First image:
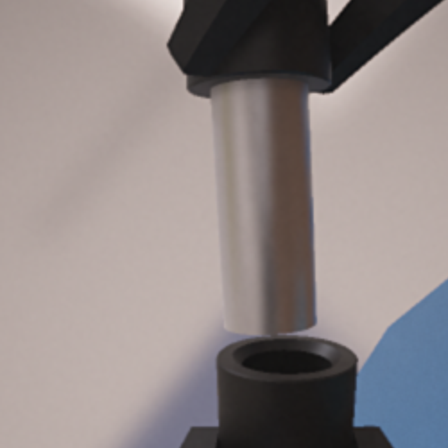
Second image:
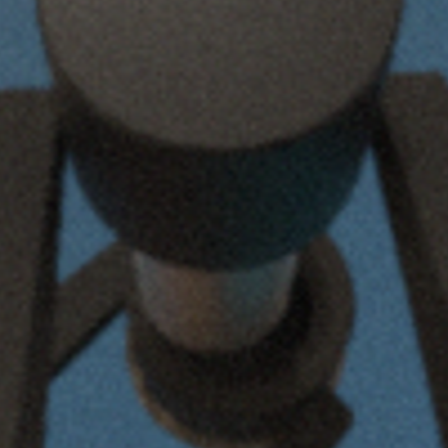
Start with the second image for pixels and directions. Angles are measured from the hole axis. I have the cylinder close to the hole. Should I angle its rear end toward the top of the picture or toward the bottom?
Bottom
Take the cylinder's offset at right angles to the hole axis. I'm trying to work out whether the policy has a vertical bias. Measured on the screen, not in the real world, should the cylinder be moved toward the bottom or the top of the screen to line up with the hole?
Bottom
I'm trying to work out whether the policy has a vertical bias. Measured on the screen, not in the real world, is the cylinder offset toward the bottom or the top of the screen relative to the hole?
Top
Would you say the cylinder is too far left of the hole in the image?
Yes
